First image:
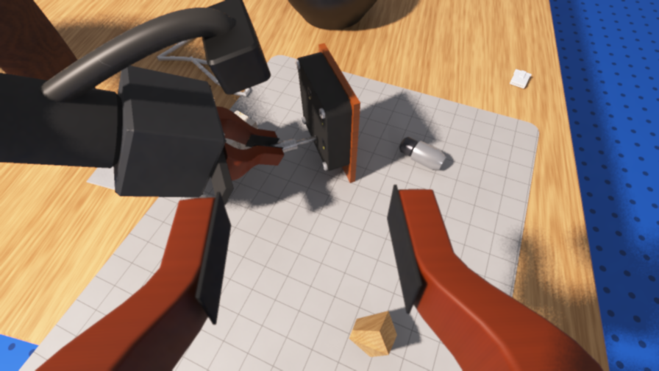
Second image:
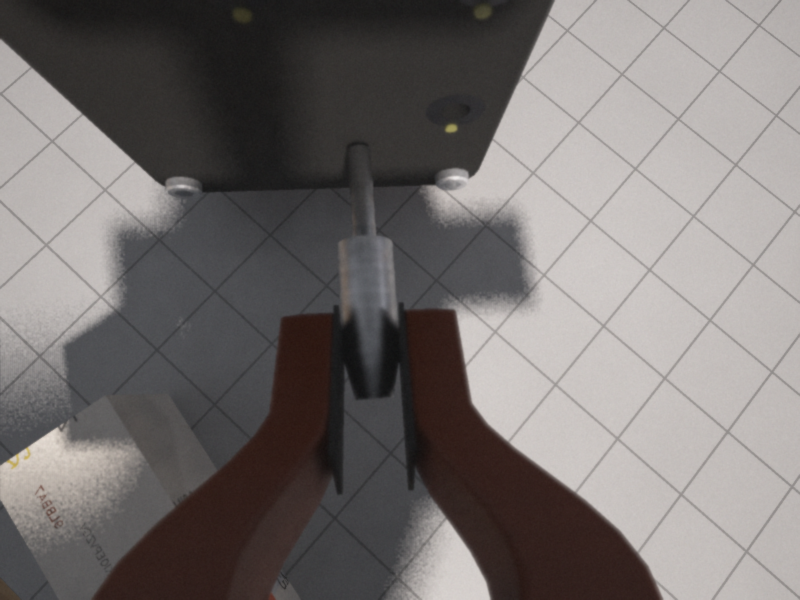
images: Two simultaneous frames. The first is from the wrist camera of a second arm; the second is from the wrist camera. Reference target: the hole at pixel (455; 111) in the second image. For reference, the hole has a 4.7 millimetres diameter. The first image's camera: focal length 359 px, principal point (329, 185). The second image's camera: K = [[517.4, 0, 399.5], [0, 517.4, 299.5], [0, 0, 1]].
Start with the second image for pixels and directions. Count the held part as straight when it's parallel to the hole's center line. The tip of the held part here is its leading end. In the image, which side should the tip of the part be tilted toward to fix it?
Right
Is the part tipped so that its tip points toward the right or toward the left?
Its tip points toward the left.
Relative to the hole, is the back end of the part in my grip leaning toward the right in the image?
Yes
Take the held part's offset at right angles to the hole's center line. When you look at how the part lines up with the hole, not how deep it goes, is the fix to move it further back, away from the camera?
No
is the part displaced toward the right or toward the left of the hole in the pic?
toward the left
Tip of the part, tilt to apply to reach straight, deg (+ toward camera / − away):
2°
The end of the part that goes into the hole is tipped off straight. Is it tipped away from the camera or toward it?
away
